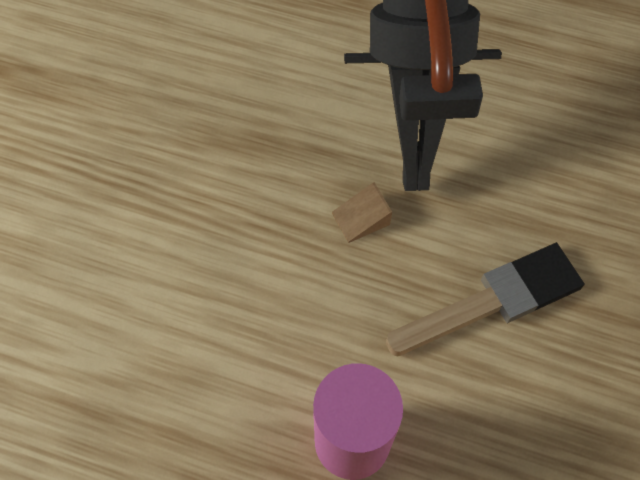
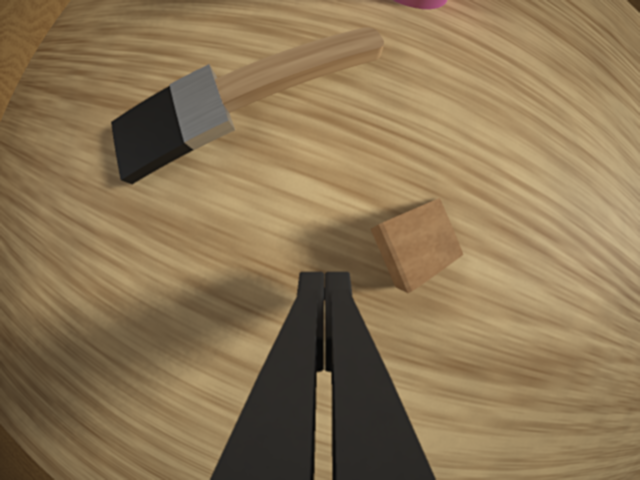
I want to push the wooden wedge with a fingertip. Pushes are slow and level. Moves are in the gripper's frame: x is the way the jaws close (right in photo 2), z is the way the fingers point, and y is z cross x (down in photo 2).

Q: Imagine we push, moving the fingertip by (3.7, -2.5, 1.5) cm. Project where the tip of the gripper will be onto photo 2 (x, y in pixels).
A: (408, 223)

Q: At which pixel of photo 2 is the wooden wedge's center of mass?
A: (413, 245)

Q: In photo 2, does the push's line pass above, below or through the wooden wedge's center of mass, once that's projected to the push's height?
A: Above it

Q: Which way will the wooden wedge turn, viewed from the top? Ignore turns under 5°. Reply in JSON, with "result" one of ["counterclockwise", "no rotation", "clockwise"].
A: {"result": "clockwise"}
